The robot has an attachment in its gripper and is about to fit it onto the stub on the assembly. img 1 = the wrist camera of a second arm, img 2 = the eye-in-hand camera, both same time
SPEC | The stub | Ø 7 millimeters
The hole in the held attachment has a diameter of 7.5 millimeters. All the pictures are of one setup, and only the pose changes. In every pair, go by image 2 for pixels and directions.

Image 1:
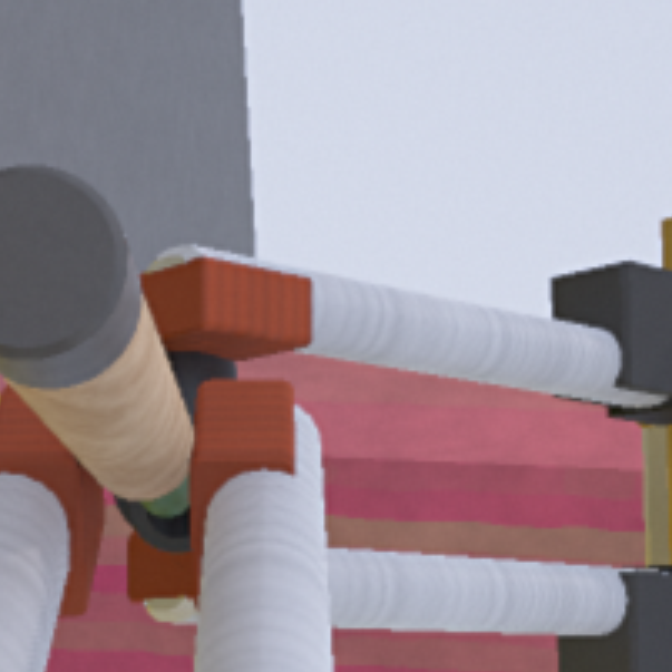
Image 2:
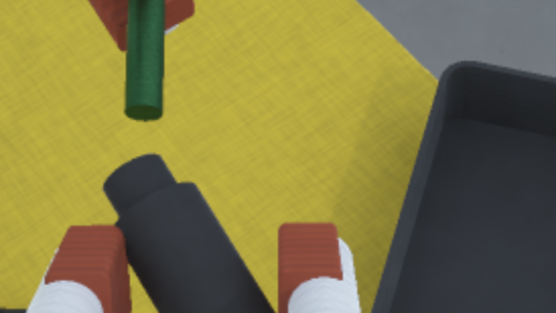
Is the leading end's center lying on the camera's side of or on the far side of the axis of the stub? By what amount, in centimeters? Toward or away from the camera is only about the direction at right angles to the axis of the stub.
0.03 cm to the camera's side
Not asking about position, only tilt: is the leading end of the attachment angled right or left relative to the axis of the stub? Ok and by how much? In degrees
31 degrees left
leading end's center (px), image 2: (131, 172)

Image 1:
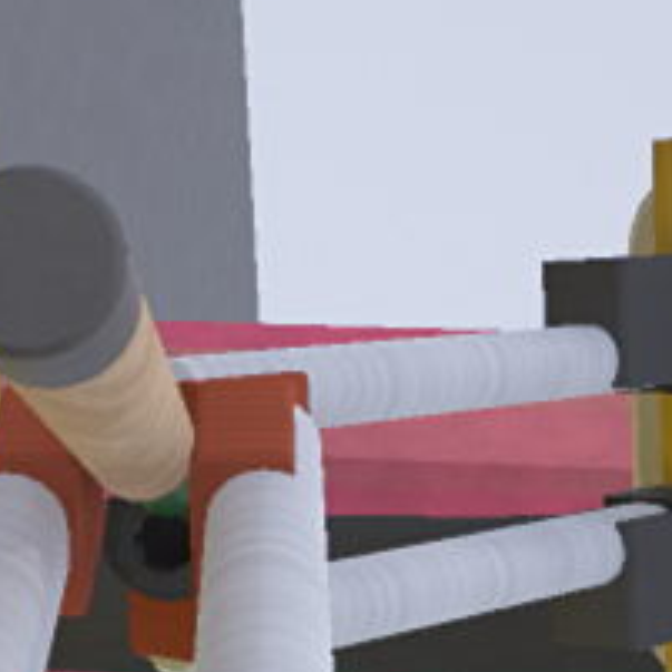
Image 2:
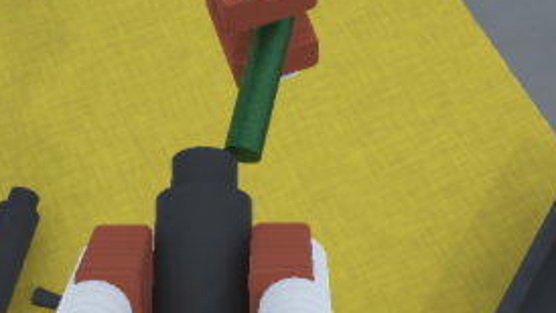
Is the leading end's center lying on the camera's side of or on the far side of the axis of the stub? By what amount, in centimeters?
0.17 cm to the far side
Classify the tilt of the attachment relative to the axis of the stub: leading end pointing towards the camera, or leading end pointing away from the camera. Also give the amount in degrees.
3 degrees away
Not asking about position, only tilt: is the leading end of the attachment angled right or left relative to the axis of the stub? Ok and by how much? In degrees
12 degrees left
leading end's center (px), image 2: (204, 160)

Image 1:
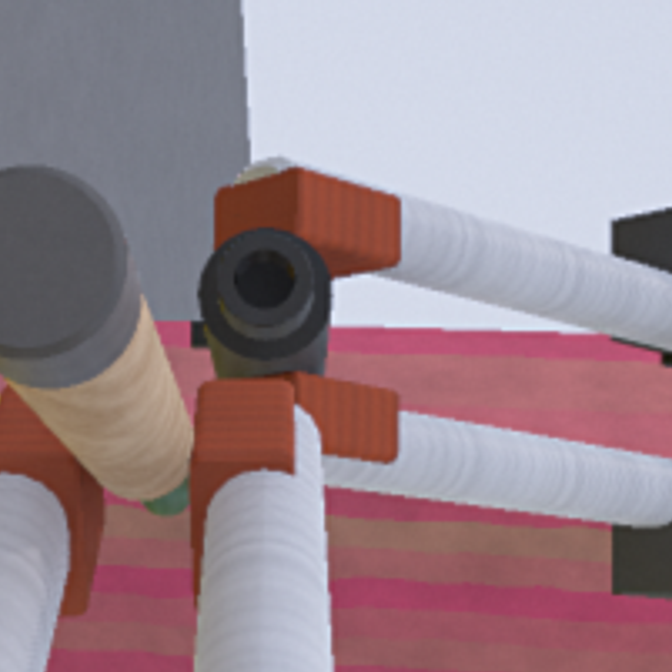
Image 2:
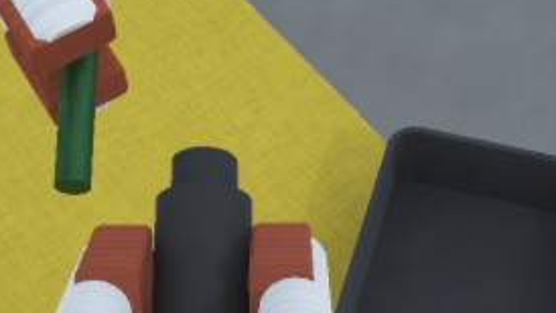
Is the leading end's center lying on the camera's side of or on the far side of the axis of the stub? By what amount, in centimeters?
1.49 cm to the camera's side
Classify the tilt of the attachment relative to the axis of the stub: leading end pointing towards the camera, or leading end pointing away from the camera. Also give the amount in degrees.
0 degrees
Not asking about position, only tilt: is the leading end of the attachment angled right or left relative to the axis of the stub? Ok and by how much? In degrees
0 degrees
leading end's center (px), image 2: (204, 160)

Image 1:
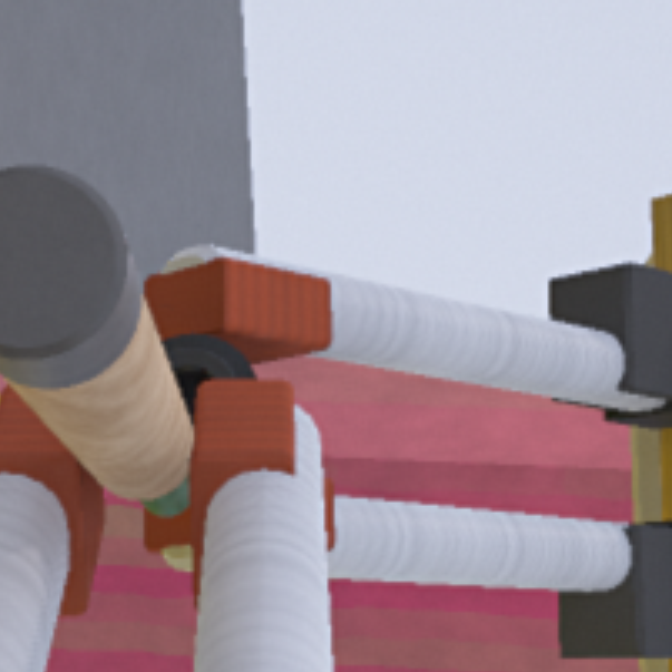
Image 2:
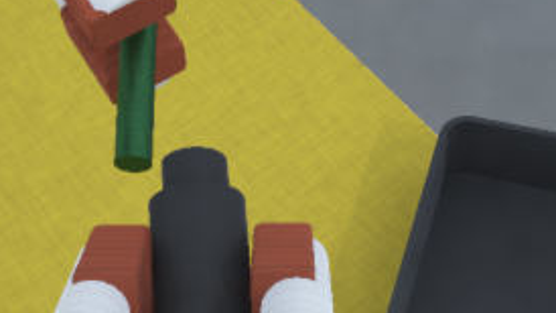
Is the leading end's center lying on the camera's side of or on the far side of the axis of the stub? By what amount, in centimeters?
0.42 cm to the camera's side
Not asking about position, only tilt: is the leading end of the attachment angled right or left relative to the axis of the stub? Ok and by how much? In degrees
4 degrees left
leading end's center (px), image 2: (194, 161)

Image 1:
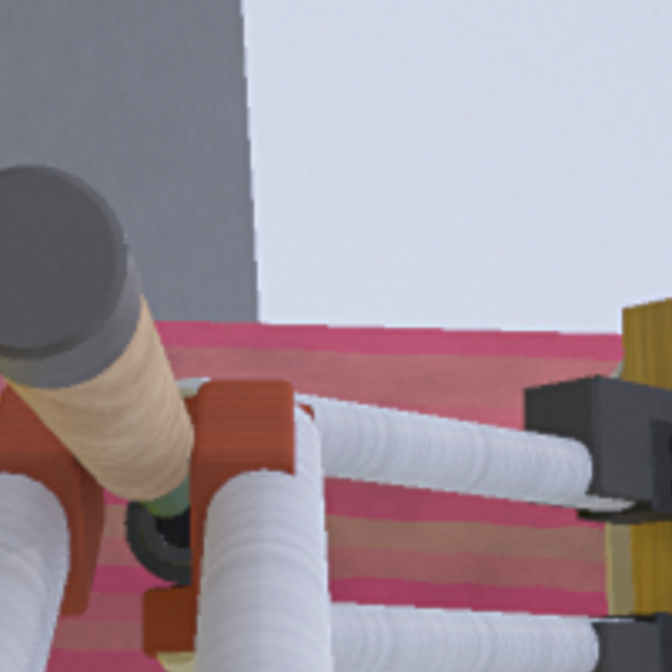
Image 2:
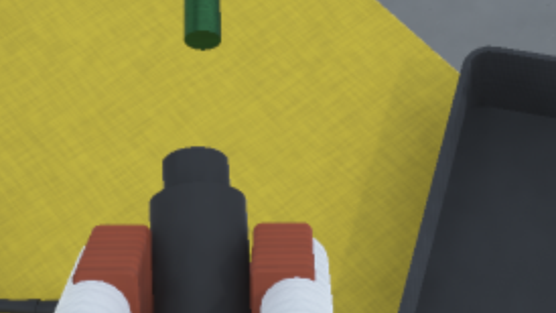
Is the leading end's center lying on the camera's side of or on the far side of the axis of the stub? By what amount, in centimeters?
0.03 cm to the camera's side
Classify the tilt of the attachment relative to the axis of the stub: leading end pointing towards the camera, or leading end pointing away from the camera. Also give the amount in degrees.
0 degrees
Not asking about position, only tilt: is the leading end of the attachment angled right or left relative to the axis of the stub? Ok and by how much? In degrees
3 degrees left
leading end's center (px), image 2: (195, 160)

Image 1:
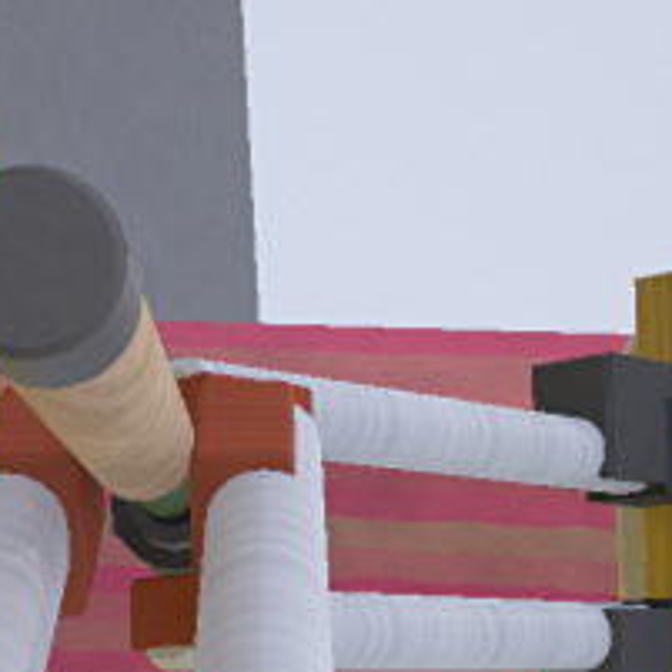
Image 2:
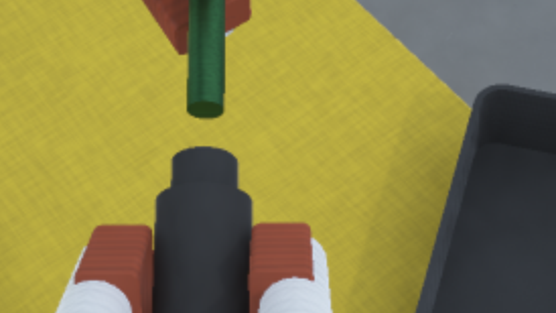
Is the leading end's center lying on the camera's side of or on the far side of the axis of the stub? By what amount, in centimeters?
0.00 cm
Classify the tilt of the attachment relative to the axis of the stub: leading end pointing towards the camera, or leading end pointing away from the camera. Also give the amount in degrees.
0 degrees
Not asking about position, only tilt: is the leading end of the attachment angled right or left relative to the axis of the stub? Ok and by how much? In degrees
0 degrees
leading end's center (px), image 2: (204, 160)
